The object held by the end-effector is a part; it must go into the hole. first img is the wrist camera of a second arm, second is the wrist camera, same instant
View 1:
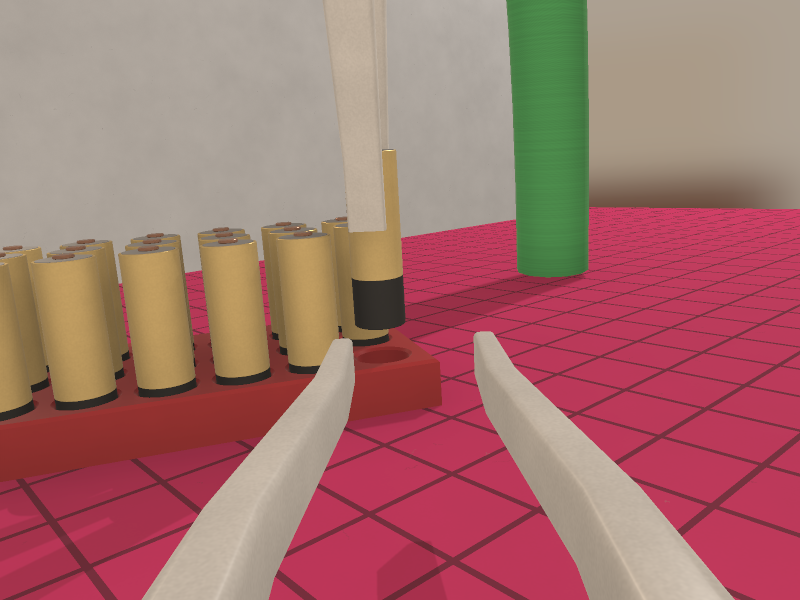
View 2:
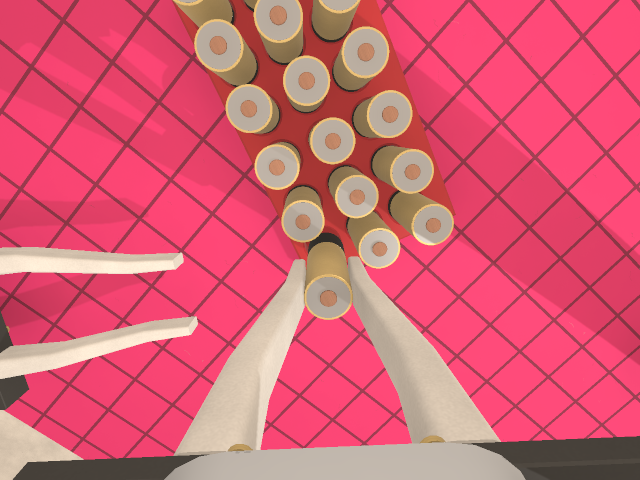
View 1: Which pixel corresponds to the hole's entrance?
[382, 354]
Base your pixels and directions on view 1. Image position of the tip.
[380, 323]
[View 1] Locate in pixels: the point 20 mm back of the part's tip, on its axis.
[377, 276]
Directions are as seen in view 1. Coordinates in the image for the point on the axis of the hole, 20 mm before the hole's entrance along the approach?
[379, 307]
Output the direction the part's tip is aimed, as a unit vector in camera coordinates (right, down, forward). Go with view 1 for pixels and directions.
[0.06, 0.97, 0.24]
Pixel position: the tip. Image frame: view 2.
[325, 249]
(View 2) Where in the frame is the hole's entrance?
[322, 244]
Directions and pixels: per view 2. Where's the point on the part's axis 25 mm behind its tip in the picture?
[326, 263]
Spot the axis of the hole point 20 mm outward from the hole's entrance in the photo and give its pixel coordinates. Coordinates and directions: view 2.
[323, 253]
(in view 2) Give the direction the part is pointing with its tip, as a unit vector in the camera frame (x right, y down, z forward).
[0.00, -0.27, 0.96]
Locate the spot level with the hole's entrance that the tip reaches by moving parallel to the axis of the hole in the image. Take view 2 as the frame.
[324, 243]
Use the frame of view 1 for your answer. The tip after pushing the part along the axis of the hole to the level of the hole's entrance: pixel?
[382, 353]
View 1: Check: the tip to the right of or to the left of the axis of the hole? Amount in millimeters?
0.0 mm
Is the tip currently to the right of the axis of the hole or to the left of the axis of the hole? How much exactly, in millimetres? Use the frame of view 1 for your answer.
0.0 mm
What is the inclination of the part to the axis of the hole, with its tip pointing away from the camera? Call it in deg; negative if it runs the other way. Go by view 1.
+2
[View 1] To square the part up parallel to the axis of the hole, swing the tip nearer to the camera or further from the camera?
nearer
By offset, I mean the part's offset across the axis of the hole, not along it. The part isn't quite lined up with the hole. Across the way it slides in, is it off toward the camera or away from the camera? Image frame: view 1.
away
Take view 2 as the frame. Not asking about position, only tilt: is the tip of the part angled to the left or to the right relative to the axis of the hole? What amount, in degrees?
right, 2°
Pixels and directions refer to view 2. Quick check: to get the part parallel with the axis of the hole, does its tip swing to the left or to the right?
left
